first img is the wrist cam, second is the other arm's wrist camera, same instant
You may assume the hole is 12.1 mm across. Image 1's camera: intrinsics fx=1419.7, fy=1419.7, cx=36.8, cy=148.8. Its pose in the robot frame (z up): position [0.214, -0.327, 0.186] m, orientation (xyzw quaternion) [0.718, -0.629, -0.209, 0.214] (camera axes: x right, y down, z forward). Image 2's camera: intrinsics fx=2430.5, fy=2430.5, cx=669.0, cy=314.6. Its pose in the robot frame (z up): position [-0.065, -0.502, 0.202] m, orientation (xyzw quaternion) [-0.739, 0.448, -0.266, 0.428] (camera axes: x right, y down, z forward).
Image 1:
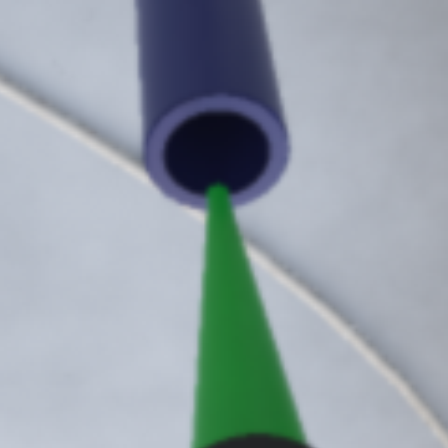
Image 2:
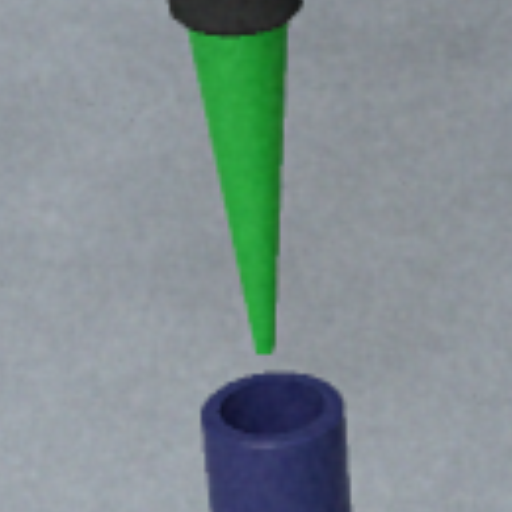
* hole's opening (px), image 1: (216, 154)
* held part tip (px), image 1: (217, 193)
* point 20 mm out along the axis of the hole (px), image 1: (231, 268)
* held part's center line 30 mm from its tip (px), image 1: (242, 391)
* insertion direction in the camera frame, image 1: [0.03, -0.57, 0.82]
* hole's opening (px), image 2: (272, 406)
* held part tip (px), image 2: (264, 350)
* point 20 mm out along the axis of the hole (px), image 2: (259, 252)
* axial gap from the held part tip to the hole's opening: 7.4 mm
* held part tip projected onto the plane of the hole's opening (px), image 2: (269, 406)
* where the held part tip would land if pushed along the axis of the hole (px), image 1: (212, 154)

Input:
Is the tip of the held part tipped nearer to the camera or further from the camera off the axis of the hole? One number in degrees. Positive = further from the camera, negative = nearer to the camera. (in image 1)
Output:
0

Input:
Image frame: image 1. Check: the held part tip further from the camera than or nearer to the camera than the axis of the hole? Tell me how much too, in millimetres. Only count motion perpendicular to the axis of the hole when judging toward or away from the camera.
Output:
nearer, 0.1 mm
